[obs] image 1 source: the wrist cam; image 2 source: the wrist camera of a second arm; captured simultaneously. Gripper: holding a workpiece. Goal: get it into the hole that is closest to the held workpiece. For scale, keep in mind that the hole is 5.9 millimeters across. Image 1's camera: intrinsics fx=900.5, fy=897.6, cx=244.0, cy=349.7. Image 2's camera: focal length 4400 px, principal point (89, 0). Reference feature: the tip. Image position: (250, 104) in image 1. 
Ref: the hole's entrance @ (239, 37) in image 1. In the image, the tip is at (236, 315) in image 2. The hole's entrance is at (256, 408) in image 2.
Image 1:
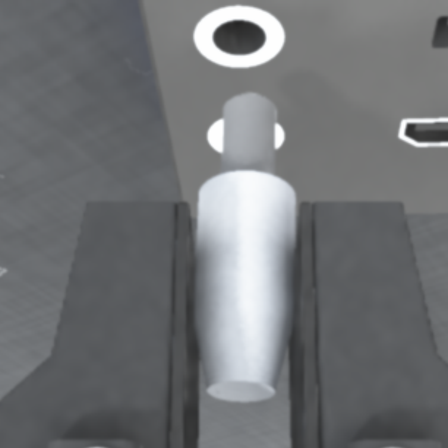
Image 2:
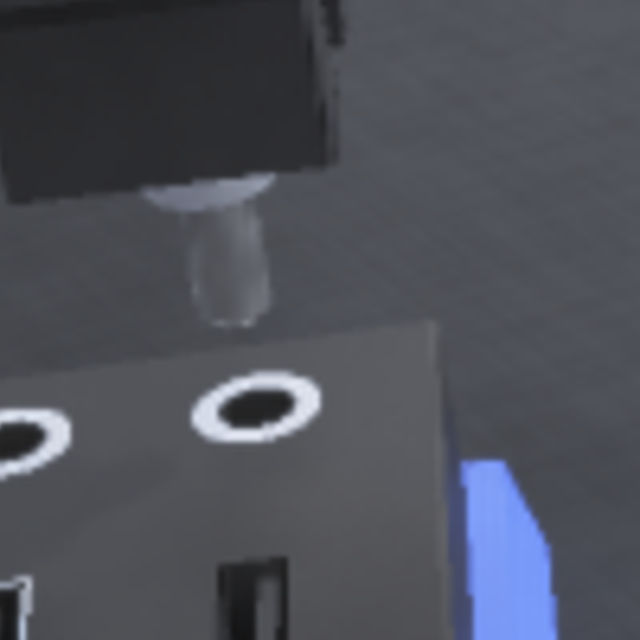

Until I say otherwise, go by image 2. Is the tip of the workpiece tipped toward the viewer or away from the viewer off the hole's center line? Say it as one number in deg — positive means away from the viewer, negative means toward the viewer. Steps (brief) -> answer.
If it were straight, the workpiece would be seen about 62° from end-on
It's seen about 63° from end-on
Its back end leans 63 - 62 = 1° away from the viewer, so its tip points toward the viewer
=> -1
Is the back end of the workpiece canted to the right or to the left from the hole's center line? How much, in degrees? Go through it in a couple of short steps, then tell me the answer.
Tip at (236, 315)
10 mm back along its center line: (213, 191)
If it were straight, that would be at (212, 193)
The difference has a component of 0.9 px to the right
At about 14.06 px/mm, that's 0.9 / 14.06 = 0.1 mm
Its back end leans asin(0.1 / 10) = 1° that way, so its tip points to the left
=> 1° right
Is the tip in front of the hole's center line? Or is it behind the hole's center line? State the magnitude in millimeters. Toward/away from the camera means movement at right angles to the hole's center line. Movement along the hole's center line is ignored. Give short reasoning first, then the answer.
Image 2: tip at (236, 315), hole at (256, 408)
Image 1: tip at (250, 104), hole at (239, 37)
Let g be the gap along the axis, d the offset away from image 2's camera, and s the offset to the right in image 2
s ≈ -0.2 mm
In image 2 it looks 6.8 mm out along the axis: 0.87 g + 0.5 d = 6.8
In image 1 it looks 1.1 mm across the axis (right is positive): -0.99 d - 0.16 s = 1.1
Solving: g = 8.4 mm, d = -1.1 mm
=> 1.1 mm in front
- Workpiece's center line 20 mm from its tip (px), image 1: (244, 279)
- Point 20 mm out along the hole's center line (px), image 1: (238, 201)
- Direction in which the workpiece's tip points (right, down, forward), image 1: [0.03, -0.94, 0.35]
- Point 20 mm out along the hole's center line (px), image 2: (209, 167)
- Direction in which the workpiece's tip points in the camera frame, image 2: [0.18, 0.91, 0.38]
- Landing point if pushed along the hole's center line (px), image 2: (256, 416)
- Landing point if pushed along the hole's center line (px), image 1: (249, 37)
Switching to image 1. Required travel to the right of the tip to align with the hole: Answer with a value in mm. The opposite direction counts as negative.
-1.1
